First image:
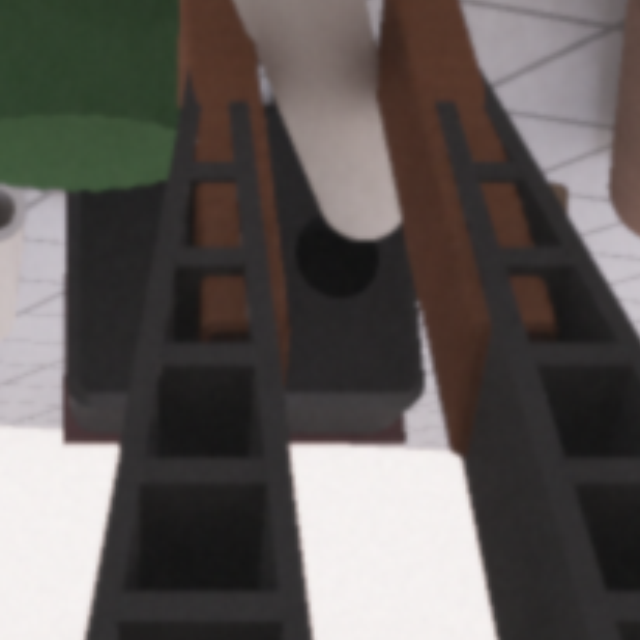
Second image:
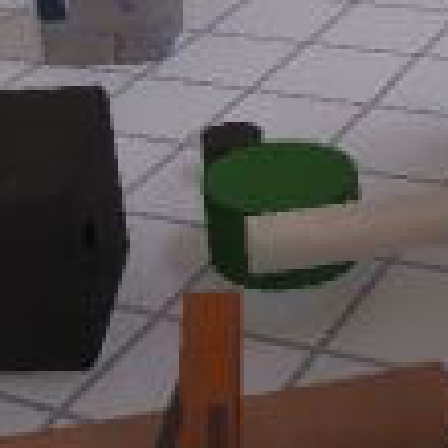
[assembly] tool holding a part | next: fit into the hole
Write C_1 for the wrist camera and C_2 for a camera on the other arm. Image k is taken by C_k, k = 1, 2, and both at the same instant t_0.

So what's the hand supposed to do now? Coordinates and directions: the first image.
Swing the part's back end 13° right, pivoting on its tip. Move the part 1 mm right and 1 mm down in the image. Then guide it straight in.
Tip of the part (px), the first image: [363, 193]
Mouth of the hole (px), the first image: [337, 254]
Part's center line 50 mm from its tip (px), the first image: [323, 67]
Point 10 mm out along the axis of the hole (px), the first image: [345, 239]
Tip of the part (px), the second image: [249, 246]
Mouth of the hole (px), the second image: [89, 250]
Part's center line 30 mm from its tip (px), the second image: [395, 224]
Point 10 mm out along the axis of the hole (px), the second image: [137, 249]
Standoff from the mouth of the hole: 32 mm
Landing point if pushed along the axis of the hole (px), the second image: [90, 252]
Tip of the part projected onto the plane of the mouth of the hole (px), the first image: [333, 249]
